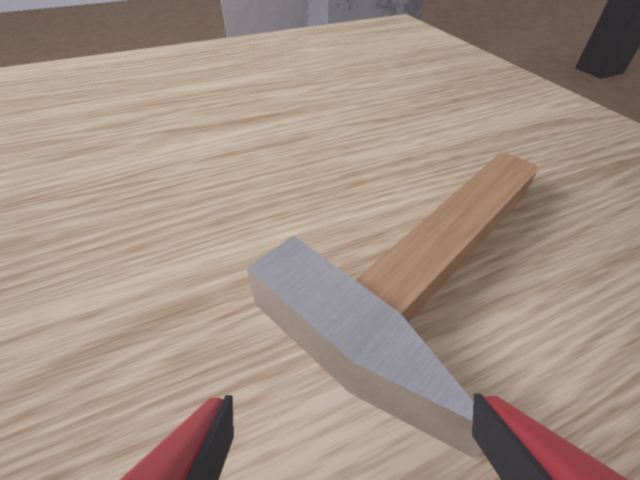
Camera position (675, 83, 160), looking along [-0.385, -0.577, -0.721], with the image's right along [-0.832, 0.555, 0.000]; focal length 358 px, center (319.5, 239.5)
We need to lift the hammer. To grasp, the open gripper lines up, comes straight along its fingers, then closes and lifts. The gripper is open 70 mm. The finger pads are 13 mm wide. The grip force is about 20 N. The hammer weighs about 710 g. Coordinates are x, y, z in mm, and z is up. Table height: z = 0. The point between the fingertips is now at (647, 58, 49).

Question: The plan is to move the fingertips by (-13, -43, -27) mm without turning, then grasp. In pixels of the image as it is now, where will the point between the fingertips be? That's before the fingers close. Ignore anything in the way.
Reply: (312, 330)

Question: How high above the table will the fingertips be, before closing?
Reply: 22 mm

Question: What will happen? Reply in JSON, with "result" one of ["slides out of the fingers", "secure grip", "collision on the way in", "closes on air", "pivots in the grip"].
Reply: {"result": "collision on the way in"}

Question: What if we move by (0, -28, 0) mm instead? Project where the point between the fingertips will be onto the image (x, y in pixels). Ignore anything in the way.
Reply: (302, 341)

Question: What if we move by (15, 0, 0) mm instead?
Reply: (308, 447)
